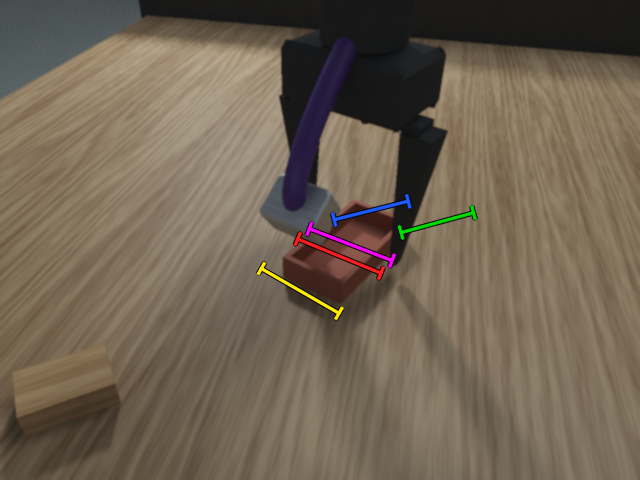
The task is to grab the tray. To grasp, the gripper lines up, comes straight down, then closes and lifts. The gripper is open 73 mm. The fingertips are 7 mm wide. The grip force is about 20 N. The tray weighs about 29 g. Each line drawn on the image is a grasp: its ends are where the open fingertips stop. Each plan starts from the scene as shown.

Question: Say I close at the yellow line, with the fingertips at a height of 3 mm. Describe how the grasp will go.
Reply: The fingers miss it, and close on air.

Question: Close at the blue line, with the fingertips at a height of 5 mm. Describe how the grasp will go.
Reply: A finger catches its edge, and pushes it aside.
